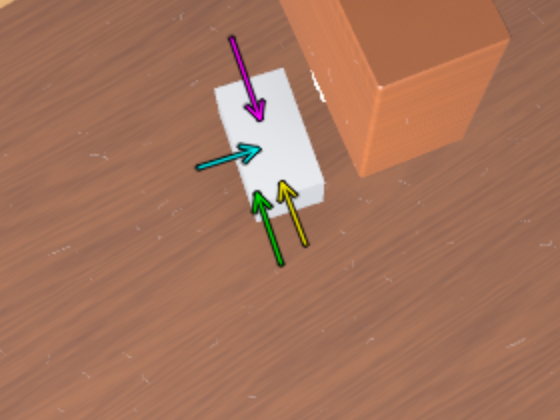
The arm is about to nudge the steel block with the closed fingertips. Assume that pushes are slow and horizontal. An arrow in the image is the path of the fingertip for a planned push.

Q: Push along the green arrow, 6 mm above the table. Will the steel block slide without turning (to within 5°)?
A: No.
